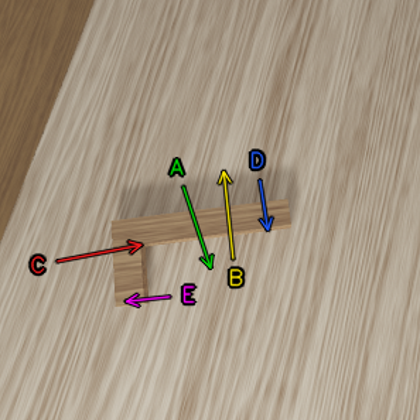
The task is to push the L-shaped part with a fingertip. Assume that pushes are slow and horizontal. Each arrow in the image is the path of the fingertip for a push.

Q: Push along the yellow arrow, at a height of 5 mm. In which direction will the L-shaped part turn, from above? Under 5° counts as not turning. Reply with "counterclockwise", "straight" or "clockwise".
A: counterclockwise

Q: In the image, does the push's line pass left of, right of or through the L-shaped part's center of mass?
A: Right of it

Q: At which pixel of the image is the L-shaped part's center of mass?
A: (185, 236)

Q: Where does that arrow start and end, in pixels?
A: From (233, 258) to (223, 171)
